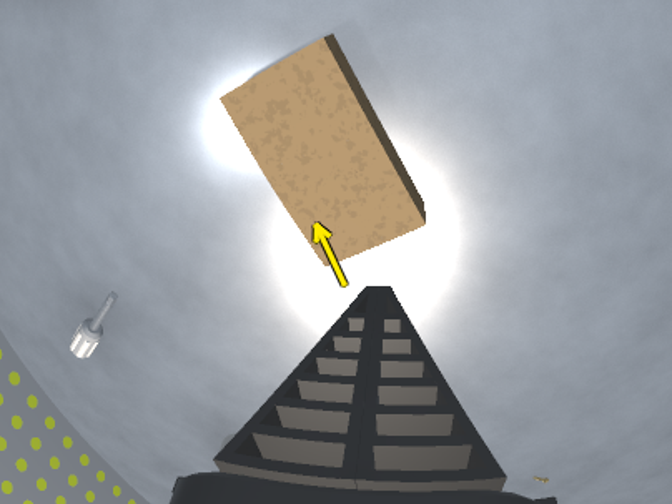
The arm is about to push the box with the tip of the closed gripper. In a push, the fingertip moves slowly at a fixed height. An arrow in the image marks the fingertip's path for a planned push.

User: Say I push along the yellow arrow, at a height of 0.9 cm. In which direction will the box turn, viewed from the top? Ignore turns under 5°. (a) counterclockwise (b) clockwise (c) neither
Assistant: b
